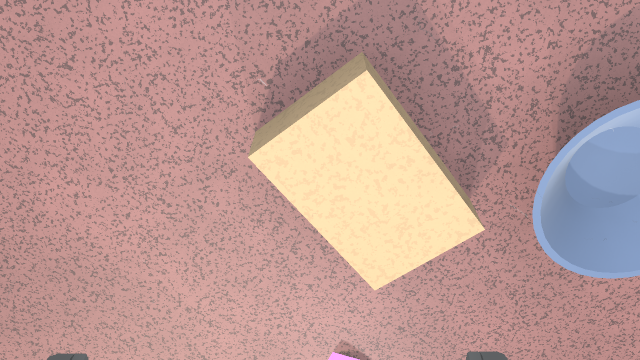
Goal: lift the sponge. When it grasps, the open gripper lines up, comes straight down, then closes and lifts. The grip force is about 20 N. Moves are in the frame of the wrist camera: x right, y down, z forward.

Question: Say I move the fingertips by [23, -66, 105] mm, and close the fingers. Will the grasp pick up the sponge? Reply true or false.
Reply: false

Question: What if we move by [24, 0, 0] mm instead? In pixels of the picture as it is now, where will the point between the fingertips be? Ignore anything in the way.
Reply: [398, 358]

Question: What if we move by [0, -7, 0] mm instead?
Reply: [276, 321]

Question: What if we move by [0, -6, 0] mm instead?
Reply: [276, 328]
